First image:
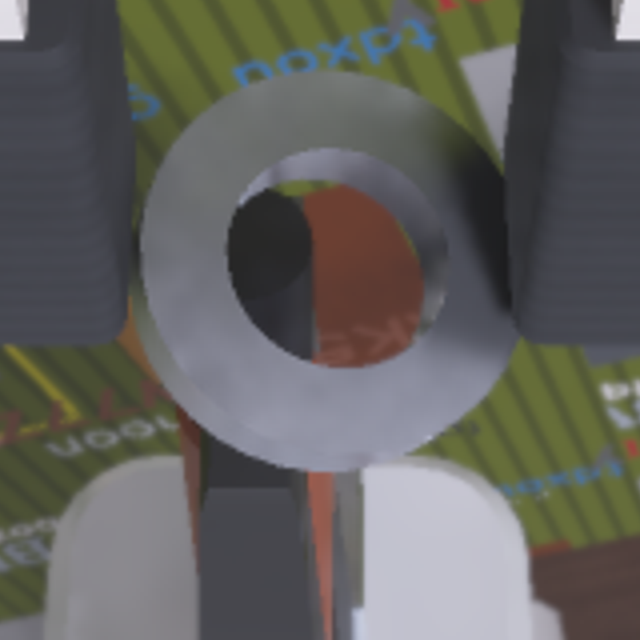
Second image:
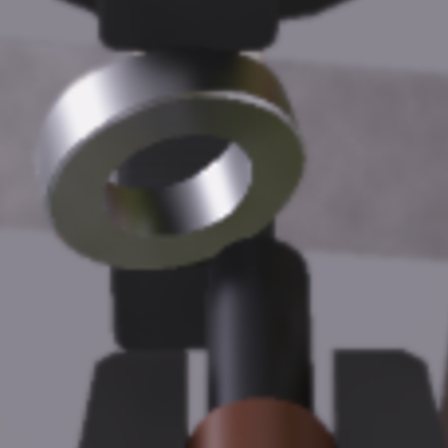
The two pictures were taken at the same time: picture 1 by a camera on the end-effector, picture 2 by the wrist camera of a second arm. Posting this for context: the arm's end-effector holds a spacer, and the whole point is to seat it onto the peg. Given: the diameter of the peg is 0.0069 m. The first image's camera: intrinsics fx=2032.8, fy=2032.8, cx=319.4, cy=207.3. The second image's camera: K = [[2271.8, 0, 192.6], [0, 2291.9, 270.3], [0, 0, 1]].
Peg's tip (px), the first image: (245, 241)
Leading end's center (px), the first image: (317, 282)
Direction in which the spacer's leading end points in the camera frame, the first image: [-0.23, 0.31, 0.92]
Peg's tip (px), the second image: (258, 276)
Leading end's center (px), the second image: (177, 186)
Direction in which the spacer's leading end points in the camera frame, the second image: [0.23, 0.77, -0.59]
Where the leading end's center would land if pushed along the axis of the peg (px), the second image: (176, 233)
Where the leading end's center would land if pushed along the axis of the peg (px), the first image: (318, 335)
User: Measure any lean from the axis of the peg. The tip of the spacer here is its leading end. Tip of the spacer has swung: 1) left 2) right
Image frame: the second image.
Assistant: 2
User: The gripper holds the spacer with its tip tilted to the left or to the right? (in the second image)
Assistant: The tip is tilted to the right.
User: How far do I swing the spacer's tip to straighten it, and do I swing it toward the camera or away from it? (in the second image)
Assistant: 13°, toward the camera
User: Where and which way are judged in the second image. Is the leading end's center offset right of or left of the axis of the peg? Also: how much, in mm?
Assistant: Left, 6 mm
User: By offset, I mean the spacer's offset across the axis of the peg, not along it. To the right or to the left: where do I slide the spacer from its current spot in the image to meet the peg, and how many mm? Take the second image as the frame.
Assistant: To the right, 6 mm
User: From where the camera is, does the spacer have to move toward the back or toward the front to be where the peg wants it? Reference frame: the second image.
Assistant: back
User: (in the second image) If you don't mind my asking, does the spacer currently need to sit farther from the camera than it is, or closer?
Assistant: farther
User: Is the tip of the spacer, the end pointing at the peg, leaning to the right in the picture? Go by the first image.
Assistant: No
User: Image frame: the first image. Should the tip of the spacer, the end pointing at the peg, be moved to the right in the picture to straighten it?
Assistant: Yes
